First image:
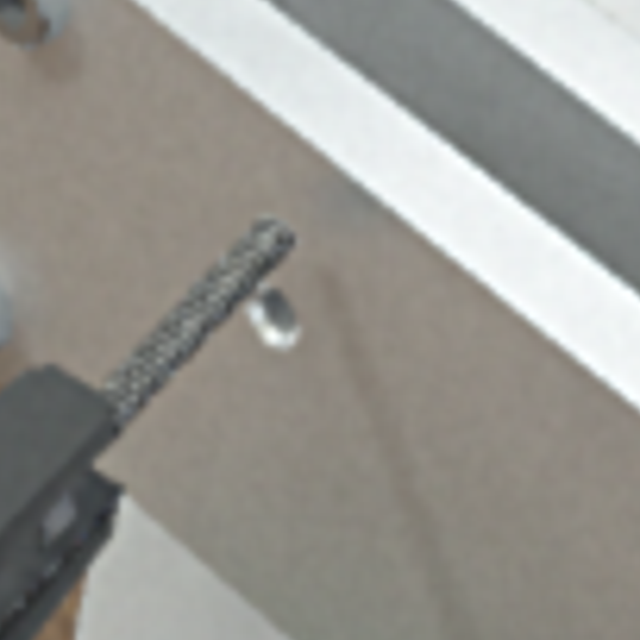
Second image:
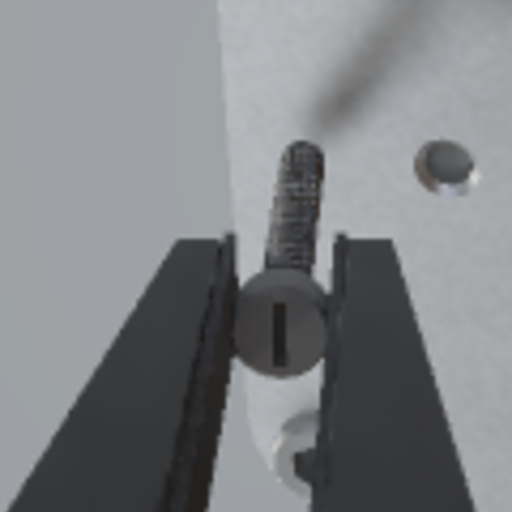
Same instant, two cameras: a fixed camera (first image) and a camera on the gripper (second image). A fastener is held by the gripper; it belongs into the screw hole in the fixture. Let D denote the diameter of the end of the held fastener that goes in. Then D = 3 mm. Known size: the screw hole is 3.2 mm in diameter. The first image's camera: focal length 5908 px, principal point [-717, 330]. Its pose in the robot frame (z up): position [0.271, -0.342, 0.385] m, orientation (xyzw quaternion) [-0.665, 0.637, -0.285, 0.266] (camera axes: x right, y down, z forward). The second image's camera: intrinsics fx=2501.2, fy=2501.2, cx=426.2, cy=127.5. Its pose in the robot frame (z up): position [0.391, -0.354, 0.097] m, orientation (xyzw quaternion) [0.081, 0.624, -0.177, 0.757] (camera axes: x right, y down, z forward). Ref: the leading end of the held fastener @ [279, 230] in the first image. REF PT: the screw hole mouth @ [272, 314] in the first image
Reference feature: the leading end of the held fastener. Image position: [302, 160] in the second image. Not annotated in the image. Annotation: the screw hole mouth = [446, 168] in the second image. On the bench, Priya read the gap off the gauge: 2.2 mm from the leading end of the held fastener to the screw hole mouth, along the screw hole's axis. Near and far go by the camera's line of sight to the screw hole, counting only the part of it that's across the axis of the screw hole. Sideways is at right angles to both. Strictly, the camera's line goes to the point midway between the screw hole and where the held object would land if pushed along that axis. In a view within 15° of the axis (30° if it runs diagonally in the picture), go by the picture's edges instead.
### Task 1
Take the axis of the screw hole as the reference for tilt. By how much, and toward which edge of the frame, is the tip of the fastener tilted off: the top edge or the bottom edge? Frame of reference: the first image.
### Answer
16° toward the top edge

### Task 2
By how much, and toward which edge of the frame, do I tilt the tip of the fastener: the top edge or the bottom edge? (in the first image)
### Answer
16° toward the bottom edge

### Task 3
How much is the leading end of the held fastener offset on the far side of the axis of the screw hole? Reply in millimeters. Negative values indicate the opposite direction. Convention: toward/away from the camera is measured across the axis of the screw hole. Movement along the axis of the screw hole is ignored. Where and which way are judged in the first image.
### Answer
-8.0

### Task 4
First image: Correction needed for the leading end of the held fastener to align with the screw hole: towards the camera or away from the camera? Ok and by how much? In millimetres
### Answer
away, 8.0 mm

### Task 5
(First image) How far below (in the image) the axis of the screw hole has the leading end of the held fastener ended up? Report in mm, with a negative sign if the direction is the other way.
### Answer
-4.5

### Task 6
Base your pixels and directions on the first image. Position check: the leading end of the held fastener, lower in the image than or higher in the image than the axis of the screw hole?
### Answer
higher

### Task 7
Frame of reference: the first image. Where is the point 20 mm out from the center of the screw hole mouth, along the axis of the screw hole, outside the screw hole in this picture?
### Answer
[35, 441]

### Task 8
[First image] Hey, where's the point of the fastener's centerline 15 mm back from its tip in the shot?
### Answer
[130, 387]

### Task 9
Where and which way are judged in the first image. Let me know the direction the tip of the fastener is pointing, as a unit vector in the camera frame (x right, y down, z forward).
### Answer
[0.67, -0.65, 0.37]

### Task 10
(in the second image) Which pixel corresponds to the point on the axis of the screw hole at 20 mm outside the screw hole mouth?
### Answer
[370, 345]

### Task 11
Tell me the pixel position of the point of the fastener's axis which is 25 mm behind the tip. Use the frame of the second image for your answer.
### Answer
[281, 320]

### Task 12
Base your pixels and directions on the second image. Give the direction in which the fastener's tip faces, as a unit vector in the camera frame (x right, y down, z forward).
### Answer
[0.00, -0.34, 0.94]

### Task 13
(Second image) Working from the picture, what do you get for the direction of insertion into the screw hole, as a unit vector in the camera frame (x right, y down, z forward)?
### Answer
[0.23, -0.50, 0.83]

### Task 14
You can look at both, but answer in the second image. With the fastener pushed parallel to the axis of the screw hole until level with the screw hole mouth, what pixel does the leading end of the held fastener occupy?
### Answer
[311, 143]

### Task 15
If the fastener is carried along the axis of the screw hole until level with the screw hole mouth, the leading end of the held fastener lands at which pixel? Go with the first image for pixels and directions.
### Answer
[304, 216]
